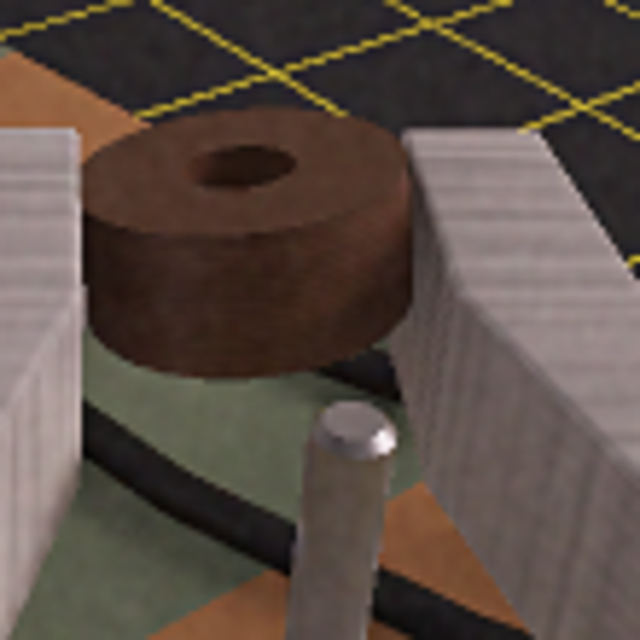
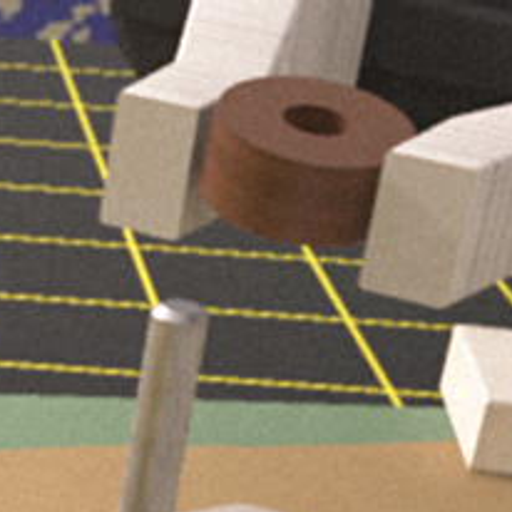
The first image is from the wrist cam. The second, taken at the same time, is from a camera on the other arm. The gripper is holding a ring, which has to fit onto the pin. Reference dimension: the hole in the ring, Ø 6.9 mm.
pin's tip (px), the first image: (354, 420)
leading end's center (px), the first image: (251, 304)
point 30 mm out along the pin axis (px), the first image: (400, 18)
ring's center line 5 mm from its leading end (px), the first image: (244, 230)
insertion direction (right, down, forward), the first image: [0.01, 0.85, 0.53]
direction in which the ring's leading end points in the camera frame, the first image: [0.14, 0.91, 0.38]
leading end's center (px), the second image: (293, 200)
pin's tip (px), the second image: (181, 306)
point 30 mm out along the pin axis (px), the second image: (230, 25)
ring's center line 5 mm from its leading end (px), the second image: (305, 156)
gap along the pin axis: 12.7 mm
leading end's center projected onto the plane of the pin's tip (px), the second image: (271, 314)
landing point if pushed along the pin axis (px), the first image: (237, 464)
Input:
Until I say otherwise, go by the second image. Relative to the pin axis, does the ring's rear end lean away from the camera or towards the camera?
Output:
towards
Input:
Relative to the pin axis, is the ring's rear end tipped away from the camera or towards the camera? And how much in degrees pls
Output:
10.9 deg towards
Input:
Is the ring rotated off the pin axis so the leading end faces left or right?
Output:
left
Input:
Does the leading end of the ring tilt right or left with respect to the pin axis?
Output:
left
